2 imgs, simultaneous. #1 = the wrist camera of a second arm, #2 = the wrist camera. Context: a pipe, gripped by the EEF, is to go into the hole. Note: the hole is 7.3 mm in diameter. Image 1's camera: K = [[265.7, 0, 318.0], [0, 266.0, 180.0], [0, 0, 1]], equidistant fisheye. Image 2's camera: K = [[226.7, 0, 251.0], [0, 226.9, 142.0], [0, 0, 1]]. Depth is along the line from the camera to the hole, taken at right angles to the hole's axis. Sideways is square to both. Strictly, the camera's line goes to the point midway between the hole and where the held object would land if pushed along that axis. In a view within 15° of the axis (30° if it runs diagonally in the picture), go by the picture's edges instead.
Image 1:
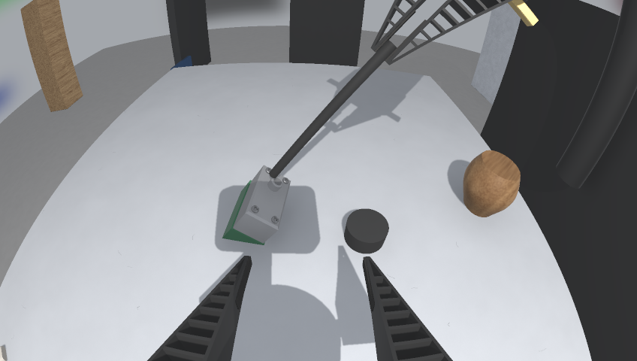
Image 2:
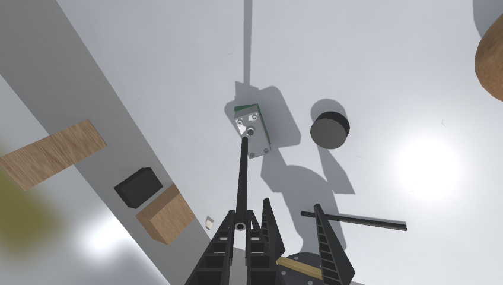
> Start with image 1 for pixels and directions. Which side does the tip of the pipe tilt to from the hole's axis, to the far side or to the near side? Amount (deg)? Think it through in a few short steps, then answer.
If it were straight, the pipe would be seen about 48° from end-on
It's seen about 49° from end-on
Its tail end leans 49 - 48 = 1° to the far side, so its tip points to the near side
Answer: 1° to the near side
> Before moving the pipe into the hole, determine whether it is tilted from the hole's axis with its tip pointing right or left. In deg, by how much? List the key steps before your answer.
Tip at x=272, y=174
50 mm back along its center line: x=310, y=131
If it were straight, that would be at x=310, y=131
The difference has a component of 0.5 px right
At about 1.52 px/mm, that's 0.5 / 1.52 = 0.3 mm
Its tail end leans asin(0.3 / 50) = 0° that way
Answer: 0°
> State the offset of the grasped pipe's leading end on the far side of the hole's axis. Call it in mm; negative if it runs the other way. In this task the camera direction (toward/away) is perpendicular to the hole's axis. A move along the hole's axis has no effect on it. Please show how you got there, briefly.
Image 1: tip at x=272, y=174, hole at x=277, y=181
Image 2: tip at x=245, y=139, hole at x=250, y=132
Let g be the gap along the axis, d the offset away from image 1's camera, and s the offset to the right in image 1
s ≈ -6.3 mm
In image 1 it looks 1.4 mm out along the axis: 0.74 g + 0.68 d + 0.01 s = 1.4
In image 2 it looks 7.6 mm out along the axis: 0.38 g - 0.92 d - 0.06 s = 7.6
Solving: g = 6.7 mm, d = -5.1 mm
Answer: -5.1
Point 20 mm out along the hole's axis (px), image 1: x=290, y=166
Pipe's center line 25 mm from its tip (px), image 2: x=244, y=149
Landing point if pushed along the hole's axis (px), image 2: x=245, y=137
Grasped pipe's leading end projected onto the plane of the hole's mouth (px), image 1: x=268, y=179
